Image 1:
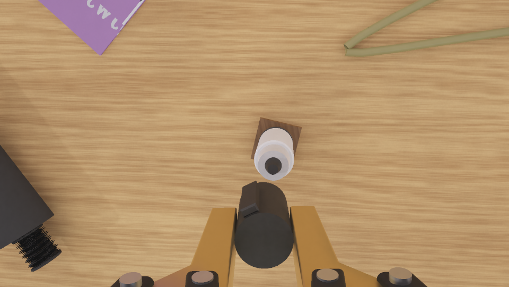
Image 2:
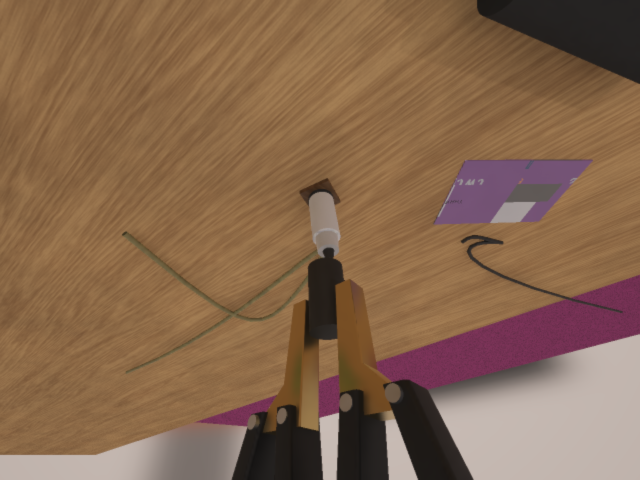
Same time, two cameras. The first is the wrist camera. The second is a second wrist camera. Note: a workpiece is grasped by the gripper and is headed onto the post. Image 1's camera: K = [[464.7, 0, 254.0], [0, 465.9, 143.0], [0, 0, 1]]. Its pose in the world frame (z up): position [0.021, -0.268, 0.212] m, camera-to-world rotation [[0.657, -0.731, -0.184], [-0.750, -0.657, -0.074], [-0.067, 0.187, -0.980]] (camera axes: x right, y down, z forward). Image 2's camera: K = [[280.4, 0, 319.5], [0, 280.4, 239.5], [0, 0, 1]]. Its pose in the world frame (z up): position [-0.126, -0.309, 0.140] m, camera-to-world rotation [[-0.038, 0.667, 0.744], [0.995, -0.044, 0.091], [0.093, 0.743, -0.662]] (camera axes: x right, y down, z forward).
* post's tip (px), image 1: [272, 169]
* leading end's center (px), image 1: [263, 204]
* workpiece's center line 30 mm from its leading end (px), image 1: [264, 239]
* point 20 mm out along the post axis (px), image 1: [270, 185]
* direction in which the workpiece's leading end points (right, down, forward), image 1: [0.01, -0.19, 0.98]
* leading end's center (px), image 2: [324, 267]
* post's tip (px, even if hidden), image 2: [329, 260]
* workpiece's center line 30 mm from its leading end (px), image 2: [329, 330]
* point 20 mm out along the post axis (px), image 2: [334, 294]
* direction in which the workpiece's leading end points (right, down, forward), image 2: [-0.05, -0.77, 0.64]
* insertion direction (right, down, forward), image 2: [-0.09, -0.74, 0.66]
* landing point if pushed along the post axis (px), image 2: [322, 249]
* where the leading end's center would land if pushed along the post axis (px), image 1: [264, 195]
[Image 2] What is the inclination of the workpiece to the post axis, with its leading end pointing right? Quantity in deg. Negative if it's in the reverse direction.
2.7
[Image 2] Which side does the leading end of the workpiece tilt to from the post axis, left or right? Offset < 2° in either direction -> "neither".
right
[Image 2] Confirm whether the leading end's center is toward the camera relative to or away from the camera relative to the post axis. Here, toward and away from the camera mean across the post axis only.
toward
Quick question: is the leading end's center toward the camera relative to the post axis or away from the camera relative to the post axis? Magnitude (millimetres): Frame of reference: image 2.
toward, 9.5 mm
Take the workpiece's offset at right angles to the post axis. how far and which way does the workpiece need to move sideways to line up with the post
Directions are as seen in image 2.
2.8 mm right
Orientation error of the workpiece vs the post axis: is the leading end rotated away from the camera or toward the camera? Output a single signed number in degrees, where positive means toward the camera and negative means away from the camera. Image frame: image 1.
-0.5
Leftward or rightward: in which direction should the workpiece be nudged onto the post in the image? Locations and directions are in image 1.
Rightward
